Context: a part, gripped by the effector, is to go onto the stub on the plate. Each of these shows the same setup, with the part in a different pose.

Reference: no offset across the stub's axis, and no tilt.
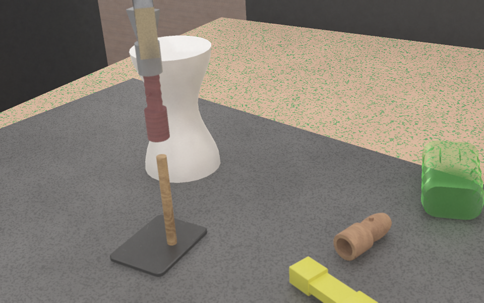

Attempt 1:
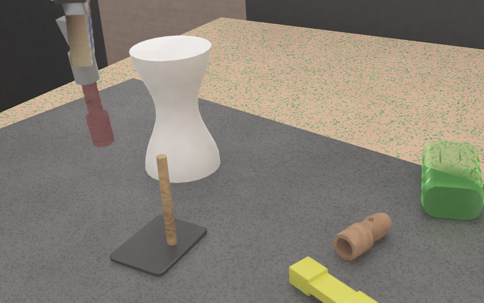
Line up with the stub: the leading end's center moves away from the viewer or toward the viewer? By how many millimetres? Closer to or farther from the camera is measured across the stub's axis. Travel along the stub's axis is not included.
8.0 mm toward
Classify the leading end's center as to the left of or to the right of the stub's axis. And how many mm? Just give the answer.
29.2 mm left
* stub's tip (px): (161, 156)
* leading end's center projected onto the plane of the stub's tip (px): (106, 157)

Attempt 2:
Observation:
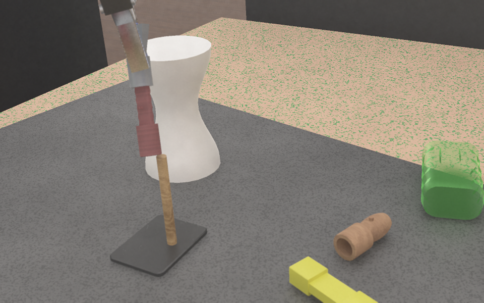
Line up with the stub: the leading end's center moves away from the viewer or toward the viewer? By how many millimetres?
2.1 mm away
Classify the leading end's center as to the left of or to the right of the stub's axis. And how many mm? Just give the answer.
5.4 mm left
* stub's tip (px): (161, 156)
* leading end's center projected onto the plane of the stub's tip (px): (151, 159)

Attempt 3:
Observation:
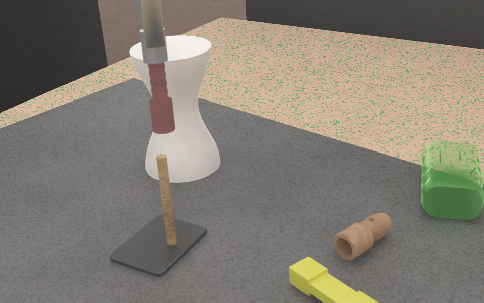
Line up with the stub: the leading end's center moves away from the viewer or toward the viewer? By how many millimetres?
6.0 mm away
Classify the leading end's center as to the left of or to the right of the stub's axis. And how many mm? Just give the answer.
3.2 mm right
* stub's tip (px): (161, 156)
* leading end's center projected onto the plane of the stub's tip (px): (167, 160)

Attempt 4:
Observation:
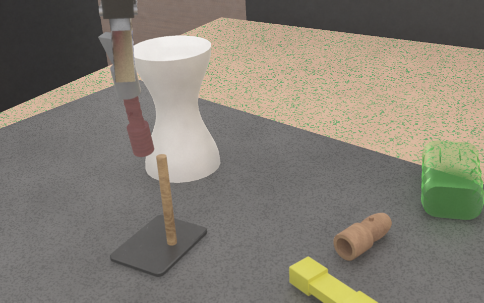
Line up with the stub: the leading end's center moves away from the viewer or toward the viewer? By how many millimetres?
7.2 mm toward
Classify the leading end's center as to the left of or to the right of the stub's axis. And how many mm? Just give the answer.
8.9 mm left
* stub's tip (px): (161, 156)
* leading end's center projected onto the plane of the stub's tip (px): (144, 152)

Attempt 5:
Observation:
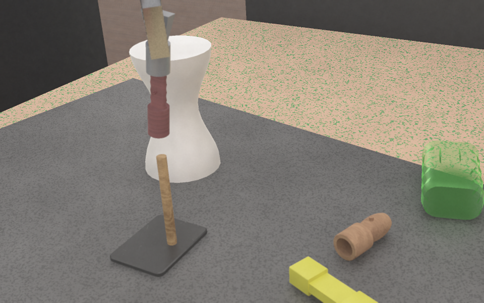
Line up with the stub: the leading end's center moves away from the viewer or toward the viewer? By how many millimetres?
7.3 mm toward
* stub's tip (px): (161, 156)
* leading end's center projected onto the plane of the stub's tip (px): (160, 150)

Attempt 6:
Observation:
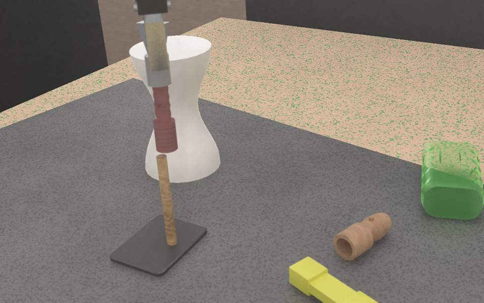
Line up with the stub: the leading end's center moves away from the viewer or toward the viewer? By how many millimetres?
2.4 mm toward
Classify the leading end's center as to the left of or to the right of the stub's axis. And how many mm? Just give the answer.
3.6 mm right
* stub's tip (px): (161, 156)
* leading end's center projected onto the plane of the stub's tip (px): (167, 153)

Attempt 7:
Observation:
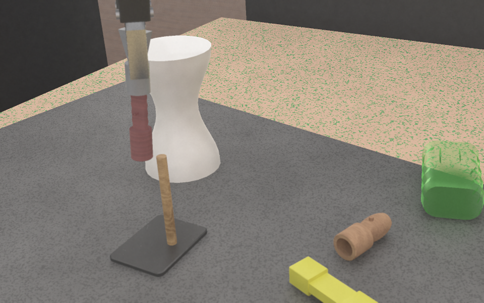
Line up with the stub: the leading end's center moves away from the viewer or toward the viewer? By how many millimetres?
0.3 mm away
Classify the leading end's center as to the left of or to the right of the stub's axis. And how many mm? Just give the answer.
10.2 mm left
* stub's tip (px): (161, 156)
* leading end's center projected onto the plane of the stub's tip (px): (142, 159)
